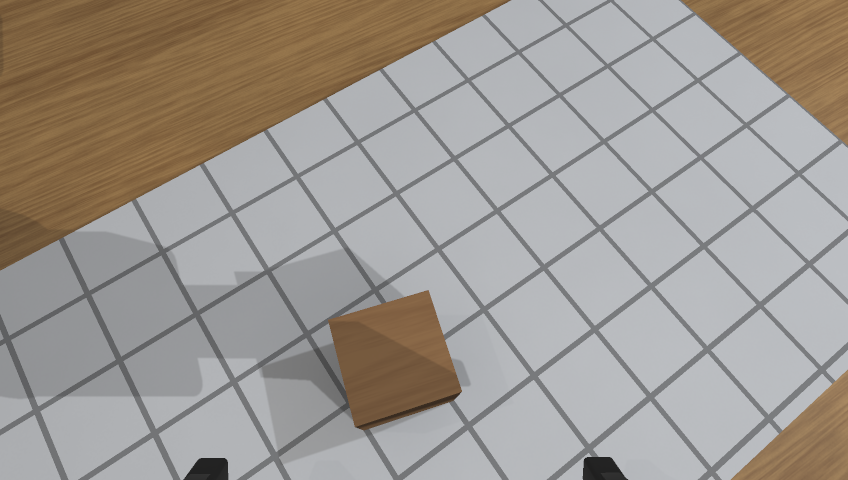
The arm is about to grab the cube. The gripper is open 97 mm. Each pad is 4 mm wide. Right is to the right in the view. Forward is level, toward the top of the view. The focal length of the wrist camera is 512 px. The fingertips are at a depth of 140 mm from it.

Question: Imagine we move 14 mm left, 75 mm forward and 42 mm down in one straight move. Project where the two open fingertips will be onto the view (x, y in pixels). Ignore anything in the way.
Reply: (254, 261) and (494, 263)

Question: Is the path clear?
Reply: No
